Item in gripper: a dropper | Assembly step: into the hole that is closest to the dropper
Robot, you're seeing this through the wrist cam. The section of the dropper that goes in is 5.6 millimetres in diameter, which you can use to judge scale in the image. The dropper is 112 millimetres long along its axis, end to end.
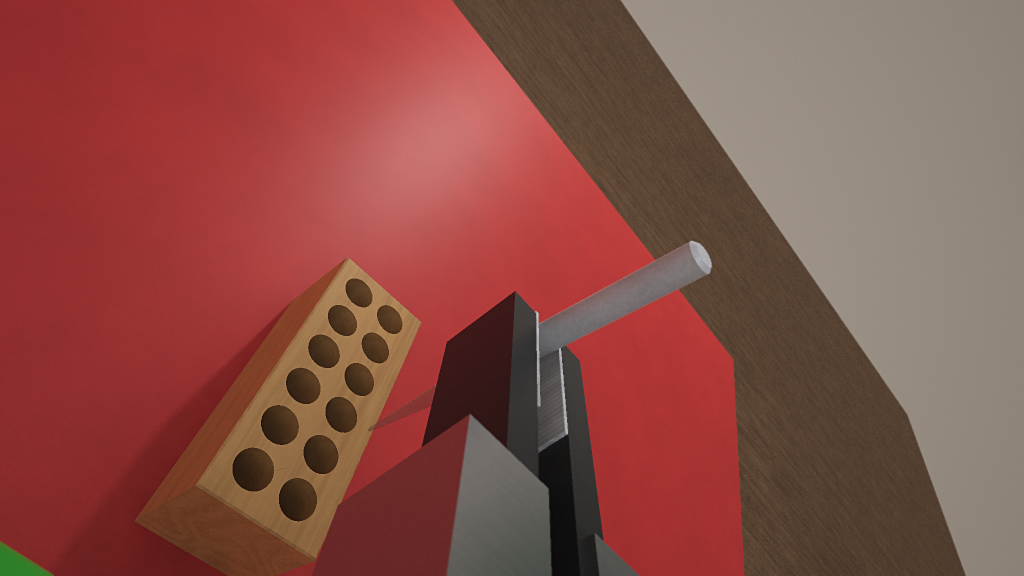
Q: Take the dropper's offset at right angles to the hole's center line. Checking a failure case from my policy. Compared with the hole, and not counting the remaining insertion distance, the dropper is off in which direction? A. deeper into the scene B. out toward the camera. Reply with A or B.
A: B
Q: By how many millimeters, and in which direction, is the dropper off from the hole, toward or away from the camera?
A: 1 mm toward the camera
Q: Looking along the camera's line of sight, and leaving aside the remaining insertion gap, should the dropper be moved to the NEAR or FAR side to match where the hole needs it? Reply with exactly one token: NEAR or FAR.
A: FAR
